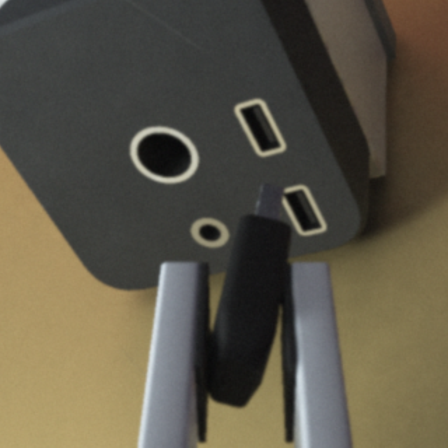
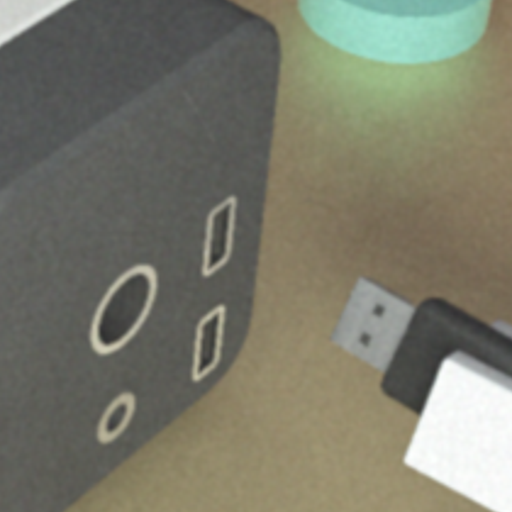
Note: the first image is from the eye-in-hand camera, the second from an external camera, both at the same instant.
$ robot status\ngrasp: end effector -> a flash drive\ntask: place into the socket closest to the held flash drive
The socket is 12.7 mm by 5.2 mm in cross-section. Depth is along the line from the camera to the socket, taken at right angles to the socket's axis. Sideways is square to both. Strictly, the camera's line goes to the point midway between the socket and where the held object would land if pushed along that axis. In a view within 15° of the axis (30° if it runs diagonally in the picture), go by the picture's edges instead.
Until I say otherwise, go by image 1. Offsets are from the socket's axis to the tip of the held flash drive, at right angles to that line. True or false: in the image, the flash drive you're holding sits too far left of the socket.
False
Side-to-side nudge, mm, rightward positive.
-5.2 mm
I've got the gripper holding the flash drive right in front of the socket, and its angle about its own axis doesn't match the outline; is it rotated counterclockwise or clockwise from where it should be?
It's rotated 34° clockwise from where it should be.
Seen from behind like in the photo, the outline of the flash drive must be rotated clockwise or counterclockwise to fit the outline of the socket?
counterclockwise
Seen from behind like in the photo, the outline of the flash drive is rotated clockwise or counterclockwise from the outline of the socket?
clockwise
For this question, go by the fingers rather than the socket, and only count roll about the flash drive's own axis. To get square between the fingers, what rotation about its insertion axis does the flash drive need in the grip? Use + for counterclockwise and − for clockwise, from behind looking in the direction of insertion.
10°
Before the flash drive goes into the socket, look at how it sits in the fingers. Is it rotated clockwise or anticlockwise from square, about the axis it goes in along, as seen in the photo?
It's rotated clockwise from square.
